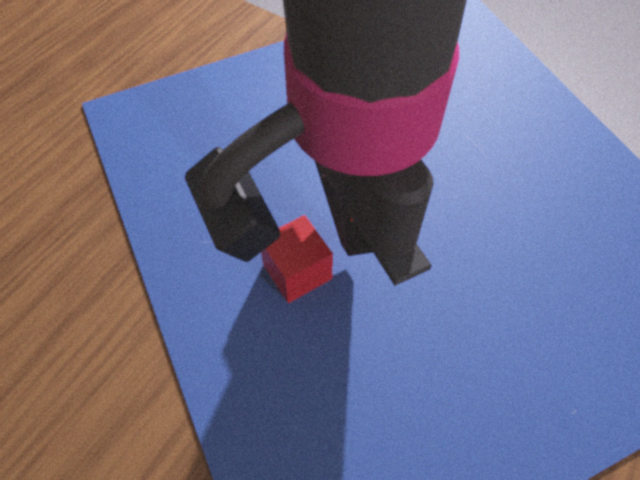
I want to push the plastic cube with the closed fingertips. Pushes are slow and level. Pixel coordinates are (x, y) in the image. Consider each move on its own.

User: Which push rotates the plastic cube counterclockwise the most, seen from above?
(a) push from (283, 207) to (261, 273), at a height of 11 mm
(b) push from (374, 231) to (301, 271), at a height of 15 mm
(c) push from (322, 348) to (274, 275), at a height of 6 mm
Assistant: (a)

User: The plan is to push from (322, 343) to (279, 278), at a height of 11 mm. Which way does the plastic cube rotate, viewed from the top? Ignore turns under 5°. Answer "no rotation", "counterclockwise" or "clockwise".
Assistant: clockwise

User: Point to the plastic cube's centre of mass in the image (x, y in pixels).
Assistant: (296, 259)

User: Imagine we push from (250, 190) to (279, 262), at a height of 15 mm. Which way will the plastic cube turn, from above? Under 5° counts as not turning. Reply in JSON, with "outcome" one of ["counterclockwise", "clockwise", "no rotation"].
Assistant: {"outcome": "counterclockwise"}
